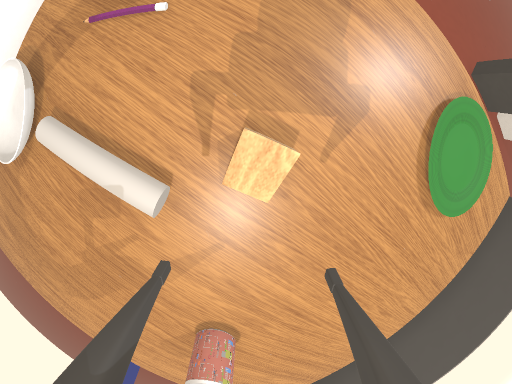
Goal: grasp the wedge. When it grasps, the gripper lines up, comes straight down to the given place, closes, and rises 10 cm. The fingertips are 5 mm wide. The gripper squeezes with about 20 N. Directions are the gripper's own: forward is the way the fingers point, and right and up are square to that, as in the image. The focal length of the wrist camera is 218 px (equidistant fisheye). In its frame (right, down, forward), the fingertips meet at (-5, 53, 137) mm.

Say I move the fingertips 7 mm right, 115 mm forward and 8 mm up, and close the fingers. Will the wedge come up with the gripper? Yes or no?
No

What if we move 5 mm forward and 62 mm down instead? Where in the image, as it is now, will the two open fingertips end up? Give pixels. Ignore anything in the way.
(184, 316) and (307, 322)

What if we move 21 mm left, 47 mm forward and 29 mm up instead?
(162, 200) and (290, 207)

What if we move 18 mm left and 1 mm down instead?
(147, 263) and (299, 274)

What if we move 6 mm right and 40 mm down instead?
(186, 305) and (321, 309)

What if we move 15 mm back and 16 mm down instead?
(168, 296) and (325, 303)

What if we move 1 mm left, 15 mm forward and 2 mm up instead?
(175, 251) and (319, 257)

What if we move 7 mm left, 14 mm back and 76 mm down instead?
(174, 340) and (299, 347)

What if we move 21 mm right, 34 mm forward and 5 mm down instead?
(209, 248) and (336, 251)
